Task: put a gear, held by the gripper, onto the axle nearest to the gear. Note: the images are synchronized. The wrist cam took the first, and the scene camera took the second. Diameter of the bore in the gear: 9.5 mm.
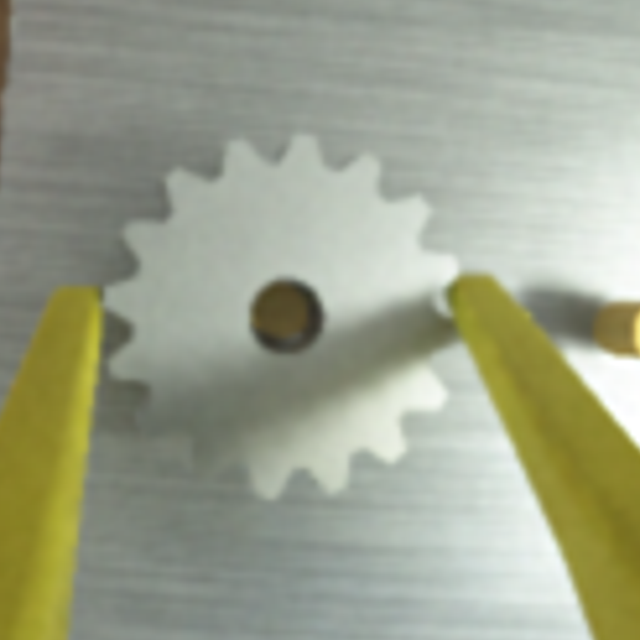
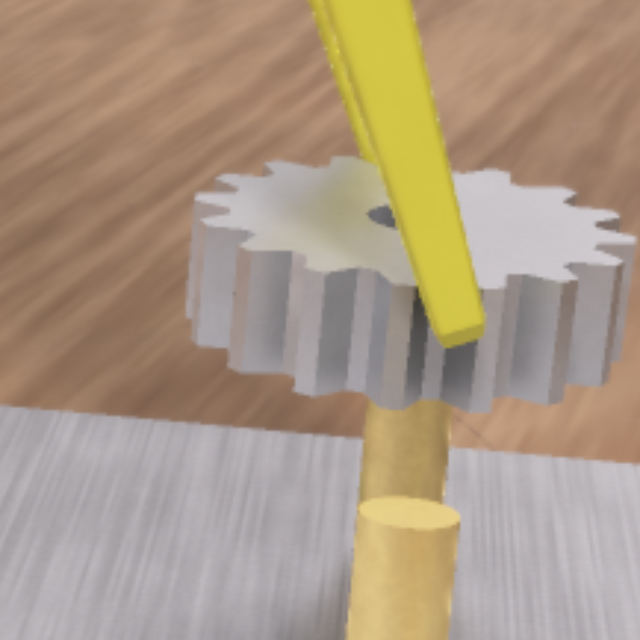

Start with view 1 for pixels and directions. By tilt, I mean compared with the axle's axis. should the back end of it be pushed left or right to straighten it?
left

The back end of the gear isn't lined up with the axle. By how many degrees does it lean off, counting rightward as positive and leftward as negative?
+5°

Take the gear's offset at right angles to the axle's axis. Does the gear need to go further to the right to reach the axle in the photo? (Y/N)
Y

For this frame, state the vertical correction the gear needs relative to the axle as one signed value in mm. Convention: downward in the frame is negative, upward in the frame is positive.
+1.5 mm

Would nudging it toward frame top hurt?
No

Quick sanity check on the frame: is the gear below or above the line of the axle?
Below
